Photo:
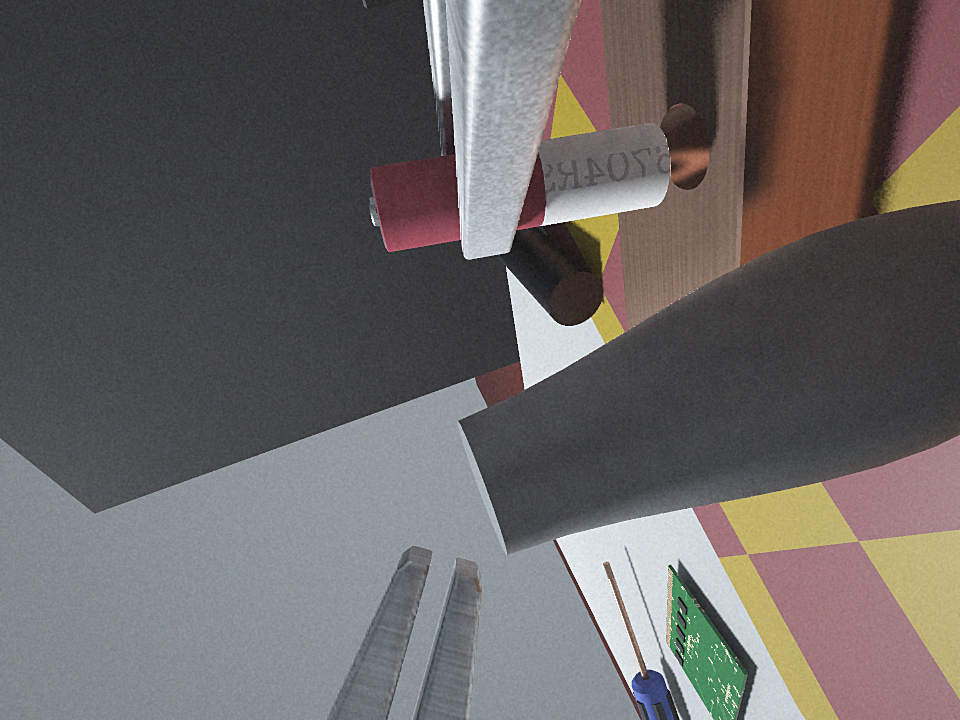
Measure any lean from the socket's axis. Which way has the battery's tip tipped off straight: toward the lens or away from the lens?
Toward the lens, by 5.3°.
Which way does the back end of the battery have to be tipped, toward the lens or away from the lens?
Toward the lens
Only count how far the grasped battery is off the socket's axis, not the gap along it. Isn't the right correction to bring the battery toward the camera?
No
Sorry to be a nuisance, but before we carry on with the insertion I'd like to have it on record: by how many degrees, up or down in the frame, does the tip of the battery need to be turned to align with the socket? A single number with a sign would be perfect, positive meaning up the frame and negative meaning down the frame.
+7.6°
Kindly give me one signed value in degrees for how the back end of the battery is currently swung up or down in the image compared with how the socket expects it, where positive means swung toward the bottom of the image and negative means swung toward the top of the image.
-7.6°
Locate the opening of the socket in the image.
(682, 148)
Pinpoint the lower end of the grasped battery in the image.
(653, 165)
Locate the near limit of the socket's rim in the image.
(708, 139)
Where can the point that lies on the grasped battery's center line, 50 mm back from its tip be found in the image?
(378, 211)
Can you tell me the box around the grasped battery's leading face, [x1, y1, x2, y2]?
[636, 122, 672, 205]
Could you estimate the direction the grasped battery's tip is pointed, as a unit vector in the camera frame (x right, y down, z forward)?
[0.98, -0.19, 0.08]
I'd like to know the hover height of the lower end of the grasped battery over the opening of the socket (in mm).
7.2 mm
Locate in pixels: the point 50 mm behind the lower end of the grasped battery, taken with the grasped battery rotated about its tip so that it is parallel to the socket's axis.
(388, 249)
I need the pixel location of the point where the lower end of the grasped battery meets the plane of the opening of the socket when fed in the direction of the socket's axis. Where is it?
(688, 154)
